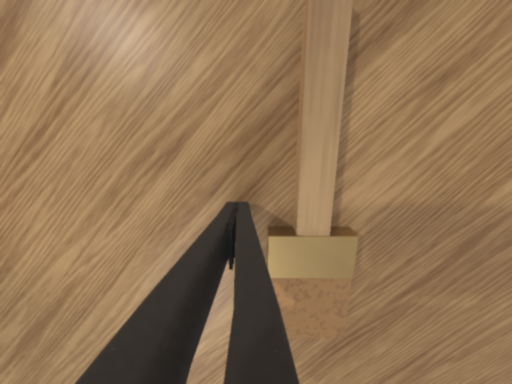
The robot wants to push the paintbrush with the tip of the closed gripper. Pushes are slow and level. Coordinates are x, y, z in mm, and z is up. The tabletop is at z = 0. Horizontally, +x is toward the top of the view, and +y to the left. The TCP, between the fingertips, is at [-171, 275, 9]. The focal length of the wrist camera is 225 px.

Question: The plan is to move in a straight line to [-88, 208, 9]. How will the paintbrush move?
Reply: It slides, and turns clockwise by about 20° (seen from above).

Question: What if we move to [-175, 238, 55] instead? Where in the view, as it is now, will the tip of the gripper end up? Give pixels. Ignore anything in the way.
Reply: [333, 279]

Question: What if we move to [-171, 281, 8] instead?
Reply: [228, 216]

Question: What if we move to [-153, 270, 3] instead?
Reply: [247, 183]

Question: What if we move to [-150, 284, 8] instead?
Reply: [220, 179]
